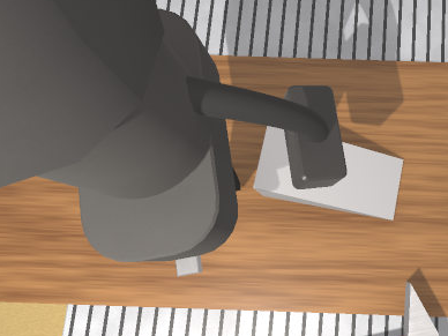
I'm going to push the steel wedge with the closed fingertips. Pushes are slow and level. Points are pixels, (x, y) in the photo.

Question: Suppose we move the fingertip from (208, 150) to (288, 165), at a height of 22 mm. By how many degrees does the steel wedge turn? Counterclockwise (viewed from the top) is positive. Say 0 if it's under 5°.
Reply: 0

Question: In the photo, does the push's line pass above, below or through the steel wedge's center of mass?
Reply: Through it
